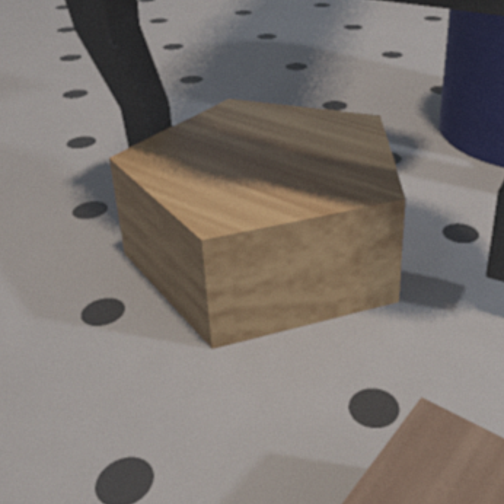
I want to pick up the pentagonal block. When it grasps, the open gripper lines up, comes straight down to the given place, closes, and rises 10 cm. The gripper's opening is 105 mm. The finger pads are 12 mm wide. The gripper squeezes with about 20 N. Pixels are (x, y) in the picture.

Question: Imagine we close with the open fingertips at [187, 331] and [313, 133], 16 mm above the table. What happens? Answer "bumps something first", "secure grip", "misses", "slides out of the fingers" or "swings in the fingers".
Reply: secure grip
